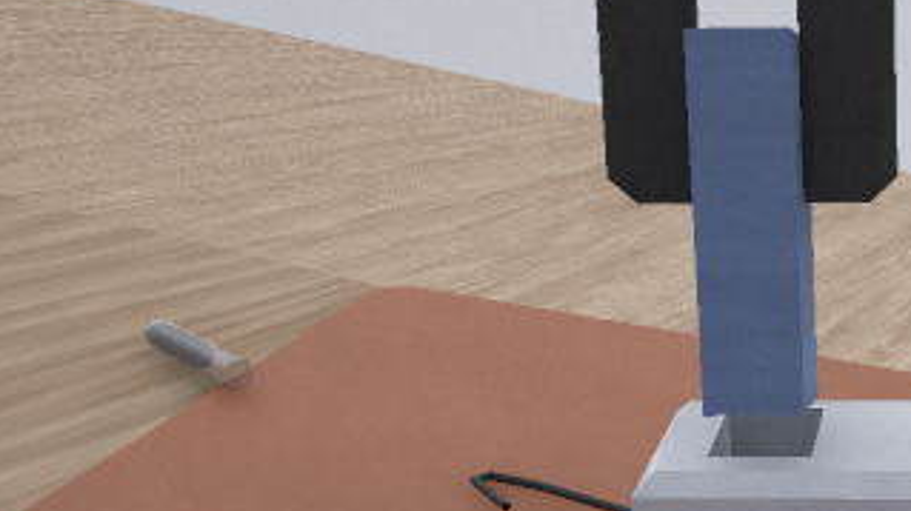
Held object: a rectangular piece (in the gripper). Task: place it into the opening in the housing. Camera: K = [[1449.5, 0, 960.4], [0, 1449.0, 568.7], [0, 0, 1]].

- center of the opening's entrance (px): [768, 431]
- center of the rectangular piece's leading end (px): [763, 406]
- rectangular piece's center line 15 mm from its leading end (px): [755, 226]
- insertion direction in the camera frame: [0.00, 0.91, 0.42]
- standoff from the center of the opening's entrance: 0.3 cm
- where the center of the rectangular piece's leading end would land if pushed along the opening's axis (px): [765, 437]
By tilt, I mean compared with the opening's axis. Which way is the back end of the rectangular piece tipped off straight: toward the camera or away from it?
The back end is tipped away from the camera.
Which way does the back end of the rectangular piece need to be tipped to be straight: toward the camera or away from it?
The back end needs to be tipped toward the camera.
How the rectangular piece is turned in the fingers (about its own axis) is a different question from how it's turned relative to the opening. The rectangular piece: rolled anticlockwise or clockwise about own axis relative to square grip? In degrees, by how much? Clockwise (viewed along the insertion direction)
0°
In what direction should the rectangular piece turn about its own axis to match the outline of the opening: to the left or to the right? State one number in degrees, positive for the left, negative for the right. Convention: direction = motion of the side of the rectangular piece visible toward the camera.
0
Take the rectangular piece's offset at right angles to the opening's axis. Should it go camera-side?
No.
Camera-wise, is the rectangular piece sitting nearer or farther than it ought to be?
nearer
